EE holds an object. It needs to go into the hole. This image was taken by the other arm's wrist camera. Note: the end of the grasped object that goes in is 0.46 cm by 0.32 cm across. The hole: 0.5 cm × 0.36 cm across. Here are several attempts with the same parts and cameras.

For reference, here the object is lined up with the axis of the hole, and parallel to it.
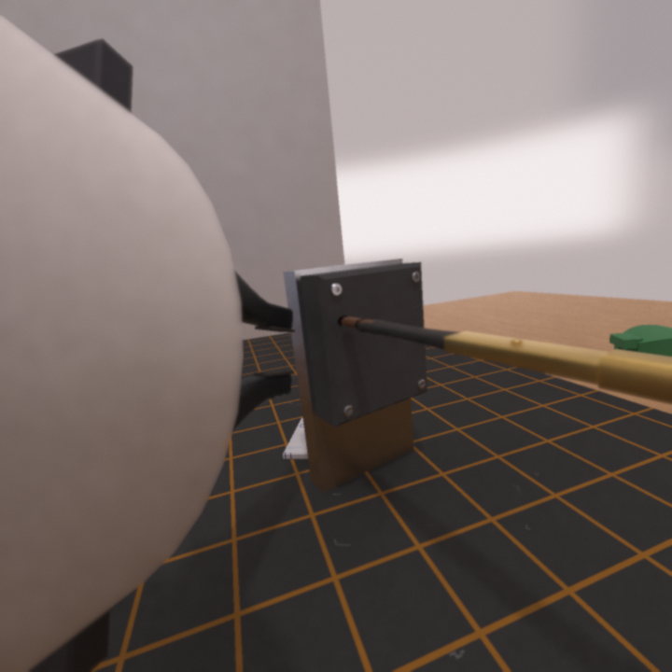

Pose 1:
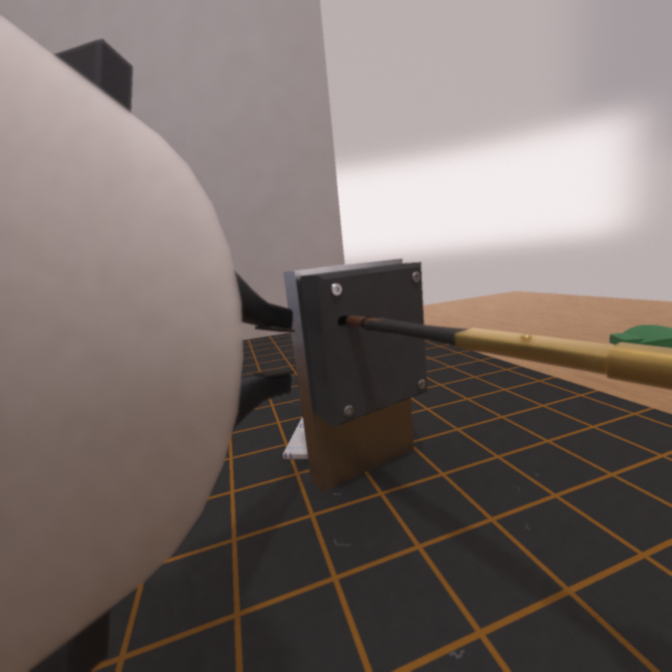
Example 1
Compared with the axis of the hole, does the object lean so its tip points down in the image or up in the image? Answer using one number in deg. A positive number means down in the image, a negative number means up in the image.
1
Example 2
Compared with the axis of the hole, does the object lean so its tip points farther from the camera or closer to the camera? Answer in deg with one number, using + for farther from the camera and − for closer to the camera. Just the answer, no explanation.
-3
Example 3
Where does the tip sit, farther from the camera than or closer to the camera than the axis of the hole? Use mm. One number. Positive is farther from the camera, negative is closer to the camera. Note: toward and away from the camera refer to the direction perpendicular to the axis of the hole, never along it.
3

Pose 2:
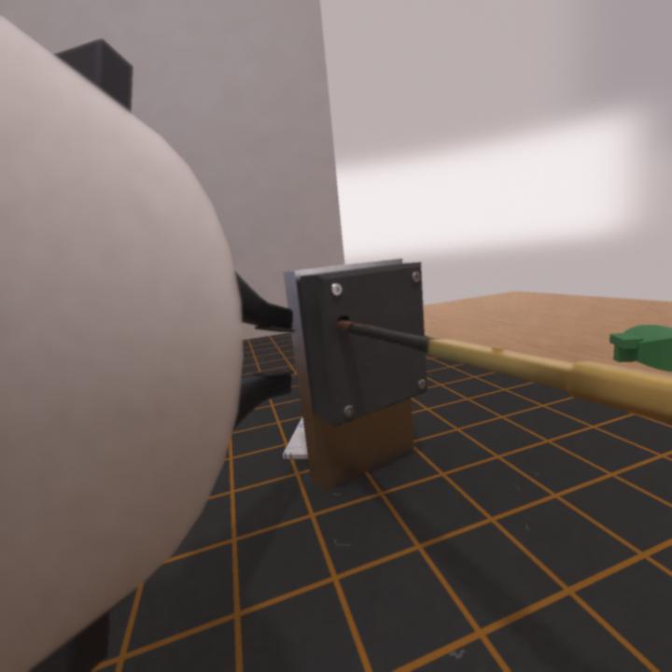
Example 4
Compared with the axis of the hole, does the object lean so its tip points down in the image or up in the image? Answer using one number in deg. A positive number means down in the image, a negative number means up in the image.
-1
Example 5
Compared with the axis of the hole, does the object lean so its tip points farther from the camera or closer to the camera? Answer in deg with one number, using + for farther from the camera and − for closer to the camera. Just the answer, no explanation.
2
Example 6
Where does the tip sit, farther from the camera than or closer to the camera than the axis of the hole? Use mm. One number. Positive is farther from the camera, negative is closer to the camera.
-1

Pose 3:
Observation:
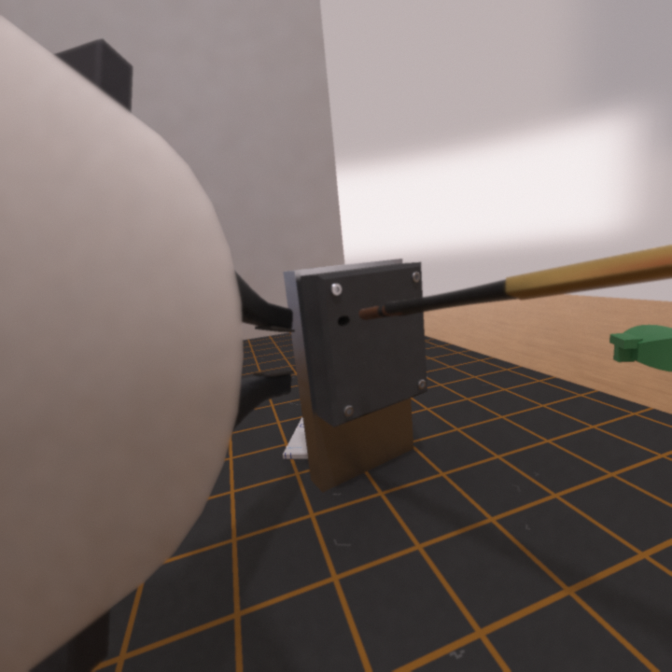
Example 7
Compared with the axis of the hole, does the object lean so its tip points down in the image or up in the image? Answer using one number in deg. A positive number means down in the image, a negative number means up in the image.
12
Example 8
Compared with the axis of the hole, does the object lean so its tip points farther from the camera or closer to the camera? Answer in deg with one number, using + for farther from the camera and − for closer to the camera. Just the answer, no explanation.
-7
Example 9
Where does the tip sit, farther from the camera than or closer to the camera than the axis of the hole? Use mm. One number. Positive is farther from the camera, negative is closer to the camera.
-1

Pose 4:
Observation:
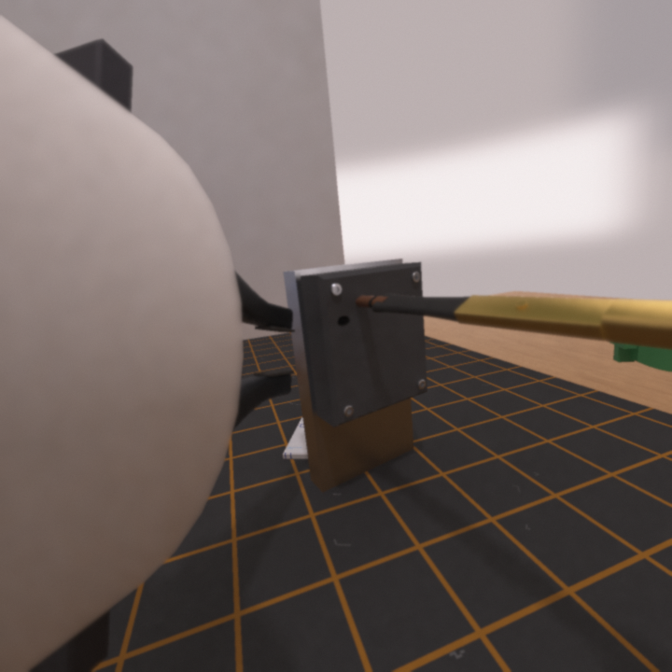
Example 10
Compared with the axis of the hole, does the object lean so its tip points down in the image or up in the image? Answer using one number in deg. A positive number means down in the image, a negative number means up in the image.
0
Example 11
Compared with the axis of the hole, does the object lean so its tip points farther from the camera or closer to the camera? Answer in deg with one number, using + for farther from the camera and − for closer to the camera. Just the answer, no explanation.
2
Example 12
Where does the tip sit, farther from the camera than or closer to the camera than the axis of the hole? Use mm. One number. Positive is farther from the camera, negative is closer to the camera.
6

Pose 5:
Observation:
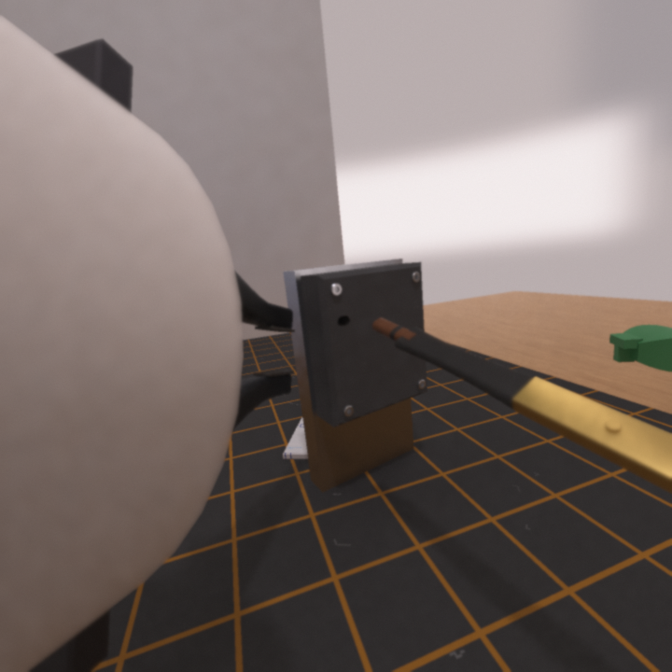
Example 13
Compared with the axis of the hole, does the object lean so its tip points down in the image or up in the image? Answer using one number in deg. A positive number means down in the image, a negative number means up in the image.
-11
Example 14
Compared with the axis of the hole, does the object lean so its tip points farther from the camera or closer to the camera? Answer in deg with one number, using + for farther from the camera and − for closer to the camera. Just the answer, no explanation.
-3
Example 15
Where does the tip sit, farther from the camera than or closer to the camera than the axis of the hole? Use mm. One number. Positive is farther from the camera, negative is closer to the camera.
-1

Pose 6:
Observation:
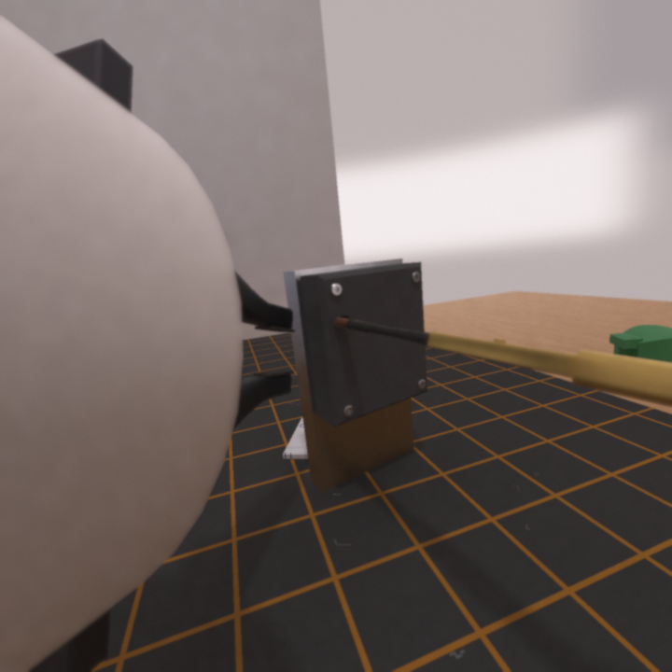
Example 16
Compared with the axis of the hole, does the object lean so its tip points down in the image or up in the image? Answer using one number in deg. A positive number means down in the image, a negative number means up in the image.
0
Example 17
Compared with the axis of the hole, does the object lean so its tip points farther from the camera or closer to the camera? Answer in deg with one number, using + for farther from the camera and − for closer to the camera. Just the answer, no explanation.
2
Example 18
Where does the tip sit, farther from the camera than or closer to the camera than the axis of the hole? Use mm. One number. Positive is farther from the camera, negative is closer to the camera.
-2

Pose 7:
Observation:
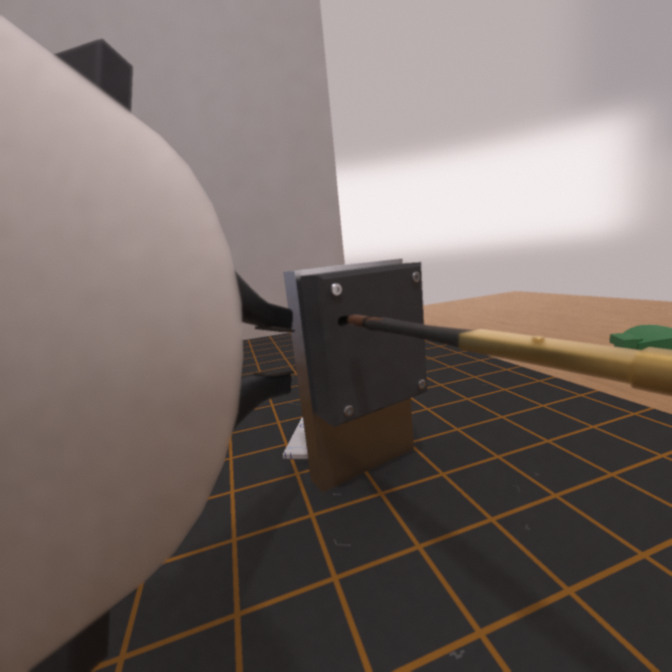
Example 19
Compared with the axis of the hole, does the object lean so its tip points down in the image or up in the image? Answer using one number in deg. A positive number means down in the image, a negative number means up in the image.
0
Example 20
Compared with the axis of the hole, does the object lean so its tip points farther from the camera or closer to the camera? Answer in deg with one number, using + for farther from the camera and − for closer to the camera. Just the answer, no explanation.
0
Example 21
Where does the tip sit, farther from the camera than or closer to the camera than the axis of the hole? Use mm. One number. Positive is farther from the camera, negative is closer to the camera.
0
